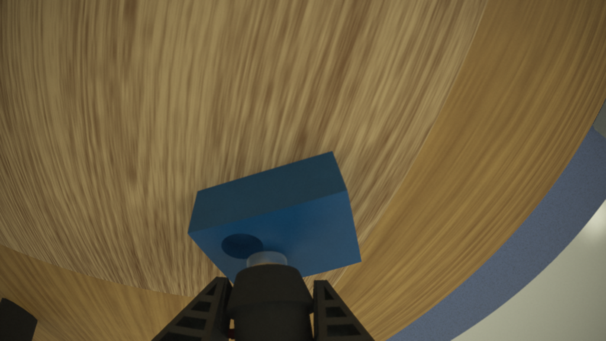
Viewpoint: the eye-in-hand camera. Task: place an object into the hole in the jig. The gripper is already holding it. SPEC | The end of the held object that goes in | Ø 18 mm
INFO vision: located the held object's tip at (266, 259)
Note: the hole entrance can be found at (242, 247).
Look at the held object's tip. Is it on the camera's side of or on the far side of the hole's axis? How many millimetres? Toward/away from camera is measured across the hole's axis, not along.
Far side, 7.3 mm

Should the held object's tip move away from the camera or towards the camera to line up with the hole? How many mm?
Towards, 7.3 mm

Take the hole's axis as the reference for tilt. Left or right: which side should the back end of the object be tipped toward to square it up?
Left

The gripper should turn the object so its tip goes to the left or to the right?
So the tip goes to the right.

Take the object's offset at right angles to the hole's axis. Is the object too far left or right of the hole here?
right

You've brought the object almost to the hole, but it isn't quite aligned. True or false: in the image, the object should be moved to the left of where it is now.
True

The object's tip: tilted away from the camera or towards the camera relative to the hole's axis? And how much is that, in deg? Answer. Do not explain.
Towards, 9°

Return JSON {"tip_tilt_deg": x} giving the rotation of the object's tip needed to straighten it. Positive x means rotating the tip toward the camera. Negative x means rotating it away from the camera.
{"tip_tilt_deg": -9}
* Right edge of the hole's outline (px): (263, 247)
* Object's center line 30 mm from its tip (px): (272, 324)
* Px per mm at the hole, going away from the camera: 1.4
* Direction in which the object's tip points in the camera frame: [-0.14, -0.72, 0.68]
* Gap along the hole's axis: 1.5 mm
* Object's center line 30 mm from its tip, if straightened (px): (270, 321)
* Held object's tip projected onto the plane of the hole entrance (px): (266, 257)
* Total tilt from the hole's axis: 9°
